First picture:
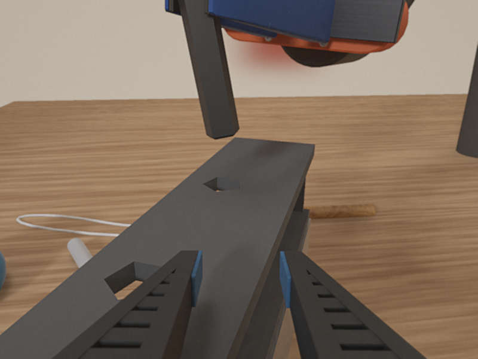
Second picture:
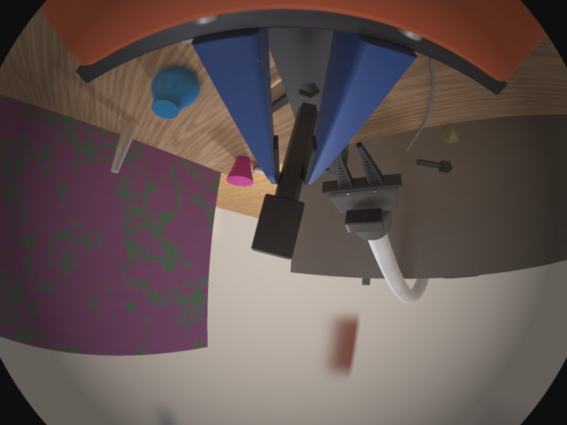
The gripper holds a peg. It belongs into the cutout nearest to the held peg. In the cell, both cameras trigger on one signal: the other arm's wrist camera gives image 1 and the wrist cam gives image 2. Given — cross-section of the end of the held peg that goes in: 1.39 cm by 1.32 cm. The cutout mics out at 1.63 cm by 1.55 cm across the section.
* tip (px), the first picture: (223, 135)
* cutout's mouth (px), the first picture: (222, 183)
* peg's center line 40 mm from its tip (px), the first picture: (203, 31)
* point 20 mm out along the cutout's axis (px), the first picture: (222, 137)
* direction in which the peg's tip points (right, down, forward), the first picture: [0.18, 0.93, 0.32]
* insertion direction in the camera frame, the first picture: [-0.01, 0.93, 0.37]
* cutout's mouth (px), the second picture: (309, 90)
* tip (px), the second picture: (308, 108)
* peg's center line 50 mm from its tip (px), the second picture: (292, 174)
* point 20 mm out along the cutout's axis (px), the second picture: (309, 109)
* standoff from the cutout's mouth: 20.6 mm
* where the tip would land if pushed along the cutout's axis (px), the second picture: (308, 88)
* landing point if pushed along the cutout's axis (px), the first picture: (224, 182)
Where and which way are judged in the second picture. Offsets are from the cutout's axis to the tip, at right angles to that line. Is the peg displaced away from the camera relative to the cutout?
No
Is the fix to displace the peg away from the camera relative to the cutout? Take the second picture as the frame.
Yes
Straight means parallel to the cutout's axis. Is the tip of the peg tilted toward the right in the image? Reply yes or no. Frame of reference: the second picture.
yes
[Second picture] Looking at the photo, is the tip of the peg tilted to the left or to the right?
To the right.
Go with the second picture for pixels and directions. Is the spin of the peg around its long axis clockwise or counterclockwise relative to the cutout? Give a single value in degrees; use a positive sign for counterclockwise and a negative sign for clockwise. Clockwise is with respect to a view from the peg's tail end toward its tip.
-15
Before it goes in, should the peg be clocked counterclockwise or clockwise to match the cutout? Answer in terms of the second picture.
counterclockwise
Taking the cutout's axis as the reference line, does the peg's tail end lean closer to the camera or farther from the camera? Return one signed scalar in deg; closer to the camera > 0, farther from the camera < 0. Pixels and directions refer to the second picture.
-2
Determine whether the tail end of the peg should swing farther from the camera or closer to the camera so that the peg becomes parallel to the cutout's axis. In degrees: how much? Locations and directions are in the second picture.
closer, 2 degrees
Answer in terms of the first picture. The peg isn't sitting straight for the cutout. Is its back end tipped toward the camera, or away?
Away
